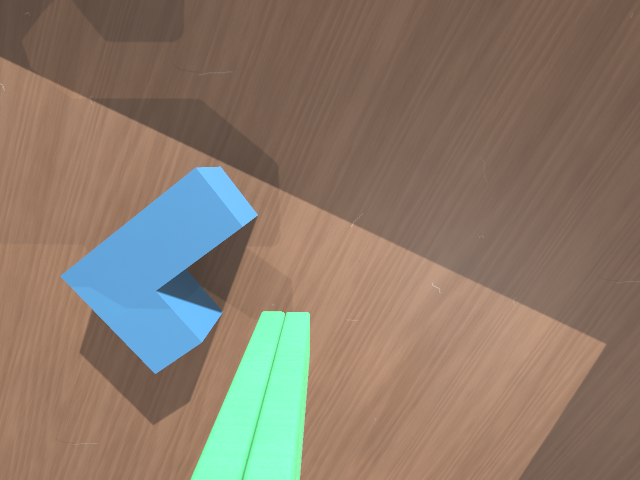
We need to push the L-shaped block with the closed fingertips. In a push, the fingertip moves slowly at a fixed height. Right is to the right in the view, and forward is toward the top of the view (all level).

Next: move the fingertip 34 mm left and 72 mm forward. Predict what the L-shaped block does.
It slides, and turns counterclockwise by about 40° (seen from above).
